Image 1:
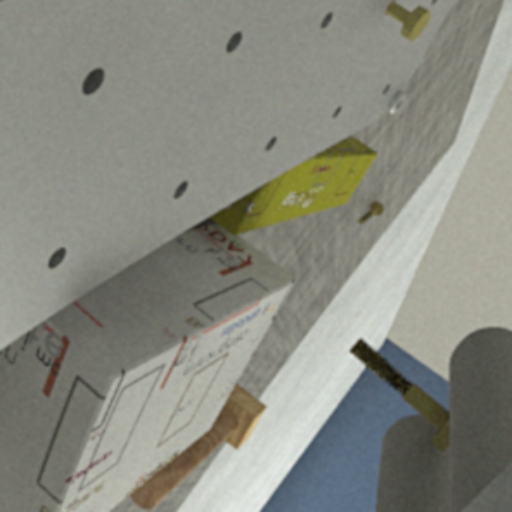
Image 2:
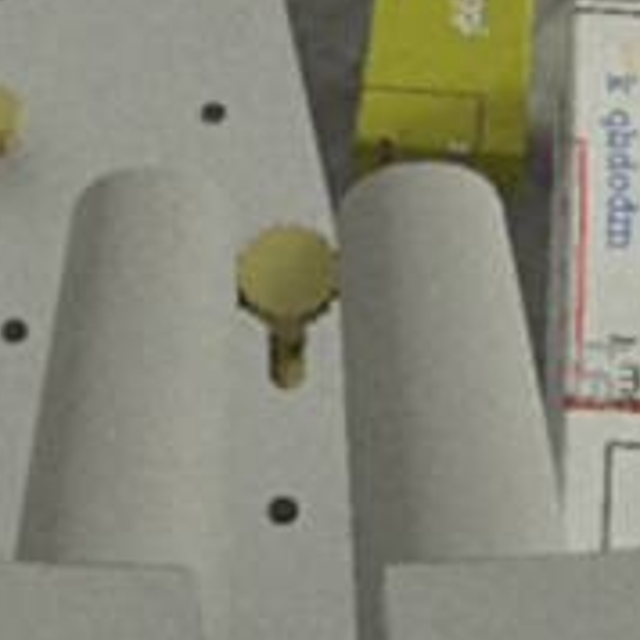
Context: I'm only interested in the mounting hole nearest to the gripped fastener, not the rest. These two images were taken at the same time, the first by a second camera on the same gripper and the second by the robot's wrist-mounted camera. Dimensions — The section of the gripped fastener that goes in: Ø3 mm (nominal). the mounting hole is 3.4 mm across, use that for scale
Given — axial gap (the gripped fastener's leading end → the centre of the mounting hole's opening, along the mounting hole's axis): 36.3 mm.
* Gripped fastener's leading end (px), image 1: [355, 344]
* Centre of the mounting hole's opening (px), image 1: [181, 189]
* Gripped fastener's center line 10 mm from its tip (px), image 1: [407, 389]
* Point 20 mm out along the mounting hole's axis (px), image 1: [279, 263]
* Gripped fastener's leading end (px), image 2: [286, 374]
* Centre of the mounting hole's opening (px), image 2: [282, 510]
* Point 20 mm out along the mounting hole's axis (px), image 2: [271, 432]
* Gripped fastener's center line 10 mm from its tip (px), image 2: [287, 324]
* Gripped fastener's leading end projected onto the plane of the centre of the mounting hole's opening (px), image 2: [304, 529]
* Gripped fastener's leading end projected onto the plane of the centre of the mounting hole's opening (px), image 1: [167, 204]

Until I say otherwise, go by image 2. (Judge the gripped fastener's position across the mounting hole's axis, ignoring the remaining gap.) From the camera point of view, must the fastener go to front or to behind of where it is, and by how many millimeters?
To behind, 2.4 mm

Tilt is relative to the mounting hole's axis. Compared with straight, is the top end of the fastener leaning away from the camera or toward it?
Toward

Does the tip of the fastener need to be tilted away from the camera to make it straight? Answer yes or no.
no
